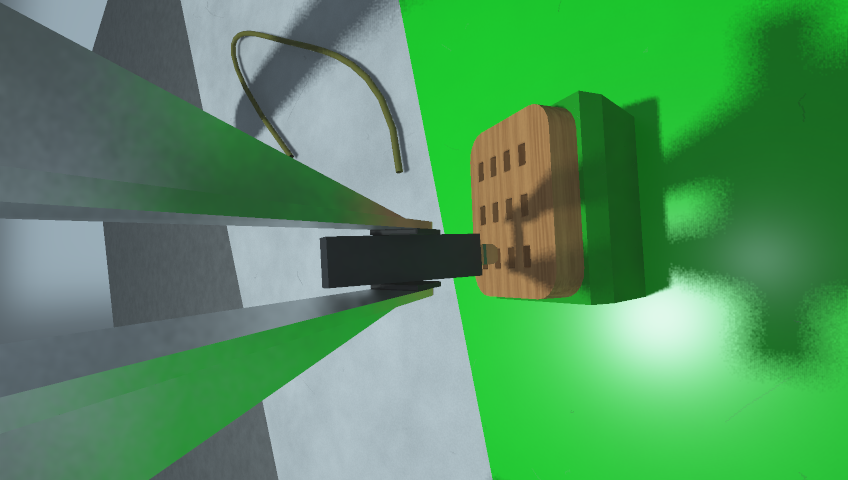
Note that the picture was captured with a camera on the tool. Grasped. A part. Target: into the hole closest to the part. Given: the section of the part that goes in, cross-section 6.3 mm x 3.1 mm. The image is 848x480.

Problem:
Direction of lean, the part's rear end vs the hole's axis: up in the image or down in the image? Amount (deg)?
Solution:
Down, 1°
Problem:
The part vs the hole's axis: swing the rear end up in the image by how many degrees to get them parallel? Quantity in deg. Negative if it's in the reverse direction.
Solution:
1
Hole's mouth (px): [526, 256]
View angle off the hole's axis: 54°
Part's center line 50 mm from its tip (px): [347, 261]
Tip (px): [495, 253]
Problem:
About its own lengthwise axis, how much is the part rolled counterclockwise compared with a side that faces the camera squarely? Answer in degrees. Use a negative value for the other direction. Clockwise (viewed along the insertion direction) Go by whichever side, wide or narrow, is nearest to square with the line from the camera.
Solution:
1
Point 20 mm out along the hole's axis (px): [471, 257]
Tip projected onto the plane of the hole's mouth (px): [523, 253]
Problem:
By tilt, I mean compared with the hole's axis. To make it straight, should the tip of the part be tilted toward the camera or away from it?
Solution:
The tip should be tilted 9° toward the camera.
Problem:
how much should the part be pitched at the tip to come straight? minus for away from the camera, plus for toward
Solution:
+9°
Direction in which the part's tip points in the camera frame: [0.85, -0.03, 0.53]
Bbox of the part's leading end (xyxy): [493, 247, 498, 260]
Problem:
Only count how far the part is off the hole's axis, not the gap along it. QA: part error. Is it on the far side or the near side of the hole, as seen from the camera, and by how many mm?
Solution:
Far side, 2 mm
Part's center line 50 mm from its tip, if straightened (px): [338, 257]
